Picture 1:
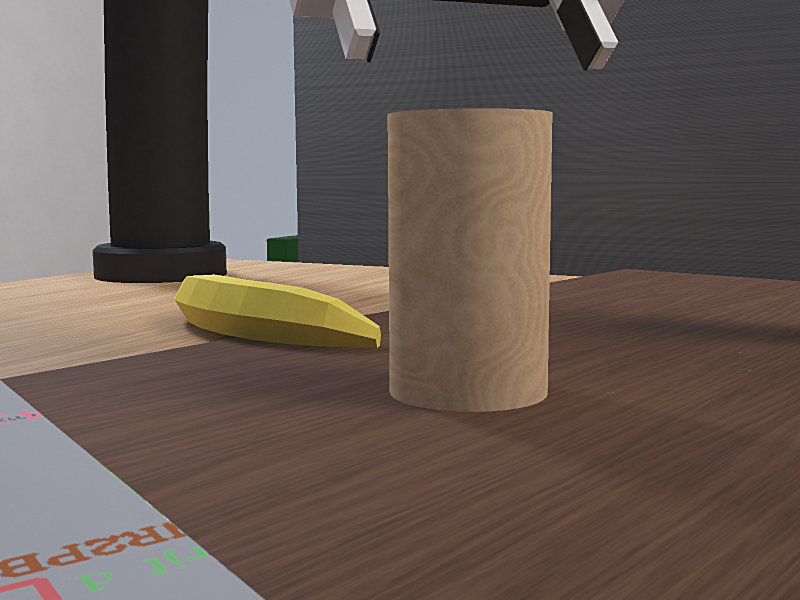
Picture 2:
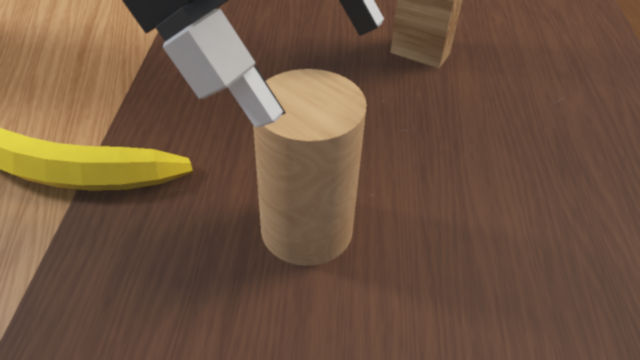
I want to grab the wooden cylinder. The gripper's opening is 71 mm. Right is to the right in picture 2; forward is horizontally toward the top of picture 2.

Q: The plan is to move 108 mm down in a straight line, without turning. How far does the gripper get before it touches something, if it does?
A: About 49 mm
